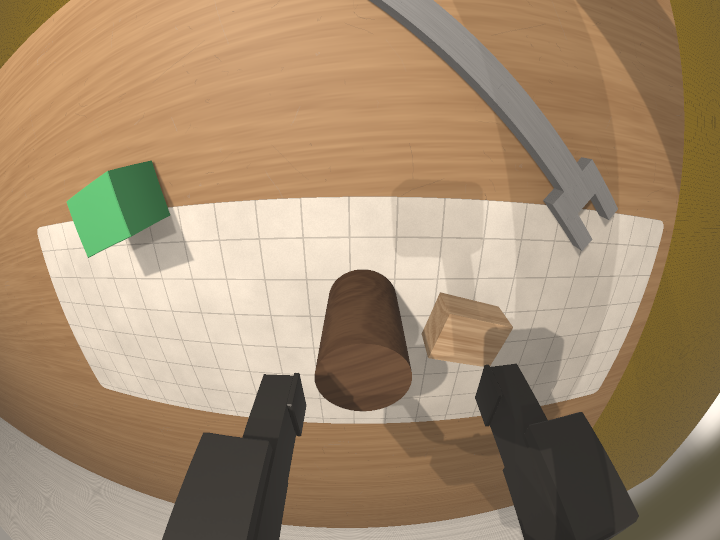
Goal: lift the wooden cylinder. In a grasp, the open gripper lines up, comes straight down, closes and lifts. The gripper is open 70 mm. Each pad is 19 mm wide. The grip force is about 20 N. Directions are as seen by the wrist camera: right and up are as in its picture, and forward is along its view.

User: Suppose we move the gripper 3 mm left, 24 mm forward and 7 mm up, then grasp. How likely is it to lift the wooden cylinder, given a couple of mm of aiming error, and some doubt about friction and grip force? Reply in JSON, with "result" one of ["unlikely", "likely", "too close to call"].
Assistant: {"result": "likely"}
